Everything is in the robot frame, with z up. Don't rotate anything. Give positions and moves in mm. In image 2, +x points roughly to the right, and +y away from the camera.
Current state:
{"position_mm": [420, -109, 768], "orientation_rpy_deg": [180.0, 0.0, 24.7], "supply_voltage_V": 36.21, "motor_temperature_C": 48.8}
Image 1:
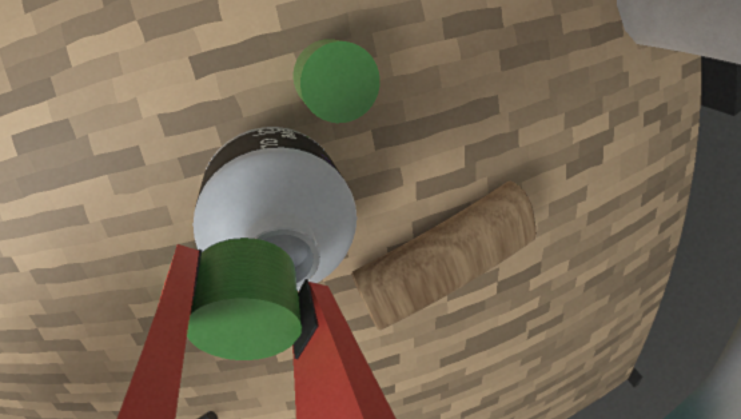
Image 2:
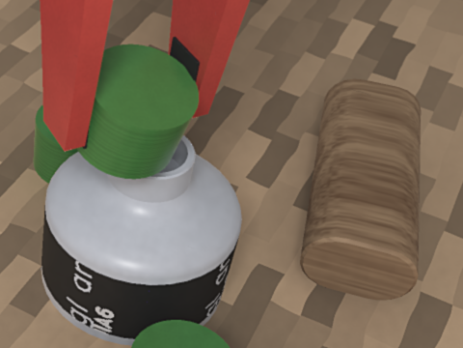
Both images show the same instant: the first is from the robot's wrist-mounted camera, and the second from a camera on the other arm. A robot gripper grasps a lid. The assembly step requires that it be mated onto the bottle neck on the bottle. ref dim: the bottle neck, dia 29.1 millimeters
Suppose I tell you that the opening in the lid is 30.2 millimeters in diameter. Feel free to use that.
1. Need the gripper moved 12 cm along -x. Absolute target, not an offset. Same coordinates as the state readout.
[300, -109, 768]
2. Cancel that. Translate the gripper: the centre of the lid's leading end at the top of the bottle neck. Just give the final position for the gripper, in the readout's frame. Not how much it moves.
[432, -102, 757]
